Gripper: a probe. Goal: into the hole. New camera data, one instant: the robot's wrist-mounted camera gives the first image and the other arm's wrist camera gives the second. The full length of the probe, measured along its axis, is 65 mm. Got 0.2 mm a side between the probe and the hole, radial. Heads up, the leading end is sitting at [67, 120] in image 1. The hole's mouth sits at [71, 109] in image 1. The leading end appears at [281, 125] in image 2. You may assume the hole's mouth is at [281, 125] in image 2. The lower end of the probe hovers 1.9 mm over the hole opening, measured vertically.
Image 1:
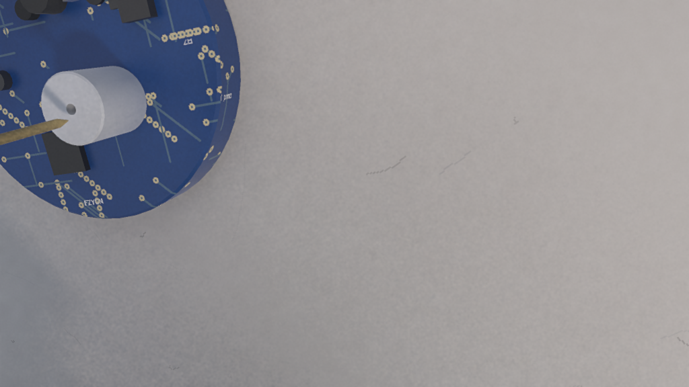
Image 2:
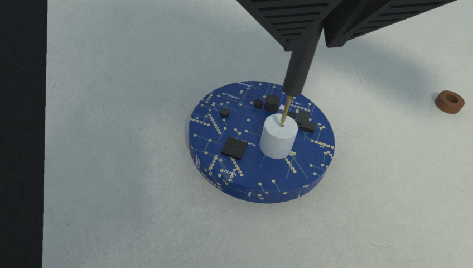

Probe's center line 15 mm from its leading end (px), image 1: [10, 136]
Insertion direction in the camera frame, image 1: [0.27, -0.28, 0.92]
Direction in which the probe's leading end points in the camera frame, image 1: [0.25, -0.31, 0.92]
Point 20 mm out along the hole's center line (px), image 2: [290, 92]
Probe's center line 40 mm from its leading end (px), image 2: [303, 53]
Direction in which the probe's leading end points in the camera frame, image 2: [-0.10, 0.63, 0.77]
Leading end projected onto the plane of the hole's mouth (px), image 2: [280, 128]
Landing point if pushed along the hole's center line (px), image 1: [74, 119]
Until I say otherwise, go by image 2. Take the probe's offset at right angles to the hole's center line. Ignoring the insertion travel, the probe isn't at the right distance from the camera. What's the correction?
Move it farther from the camera.
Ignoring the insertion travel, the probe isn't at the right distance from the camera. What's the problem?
It's too close to the camera.
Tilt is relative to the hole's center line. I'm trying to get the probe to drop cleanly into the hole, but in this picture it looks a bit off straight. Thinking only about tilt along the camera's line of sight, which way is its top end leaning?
Toward the camera
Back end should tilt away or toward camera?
away
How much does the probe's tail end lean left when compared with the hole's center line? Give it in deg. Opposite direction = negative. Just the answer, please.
-0.5
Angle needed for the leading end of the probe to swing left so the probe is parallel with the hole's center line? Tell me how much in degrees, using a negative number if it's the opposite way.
-0.5
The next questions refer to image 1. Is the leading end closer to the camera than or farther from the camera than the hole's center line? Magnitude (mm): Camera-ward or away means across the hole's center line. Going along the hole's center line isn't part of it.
0.0 mm
